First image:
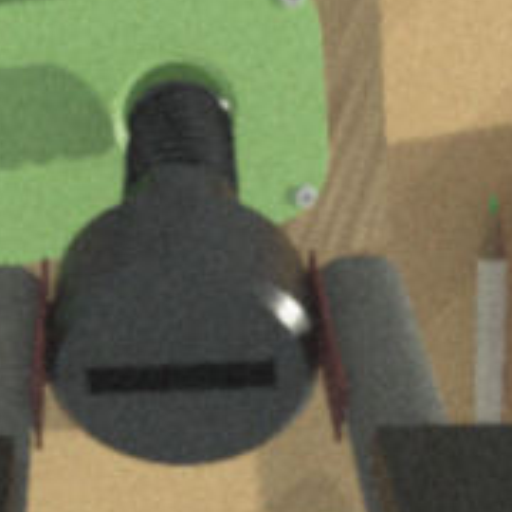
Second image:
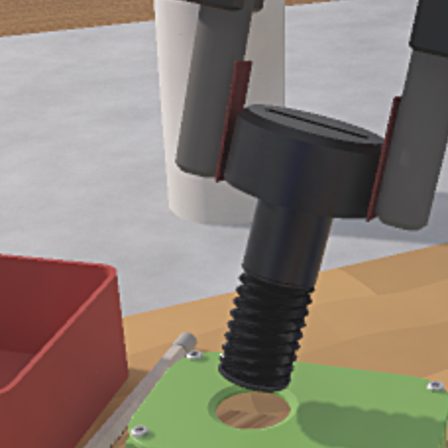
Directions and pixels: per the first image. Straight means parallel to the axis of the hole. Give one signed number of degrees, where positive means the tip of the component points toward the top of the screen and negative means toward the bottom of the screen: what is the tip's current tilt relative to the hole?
14.7

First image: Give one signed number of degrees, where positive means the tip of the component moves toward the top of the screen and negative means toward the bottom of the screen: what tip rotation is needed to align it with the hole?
-14.7

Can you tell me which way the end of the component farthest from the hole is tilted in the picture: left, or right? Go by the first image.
Left

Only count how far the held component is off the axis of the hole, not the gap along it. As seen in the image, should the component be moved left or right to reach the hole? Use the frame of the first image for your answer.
Right

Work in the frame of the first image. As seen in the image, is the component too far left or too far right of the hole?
Too far left

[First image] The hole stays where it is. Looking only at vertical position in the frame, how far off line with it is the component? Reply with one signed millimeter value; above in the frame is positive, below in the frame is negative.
+1.0 mm
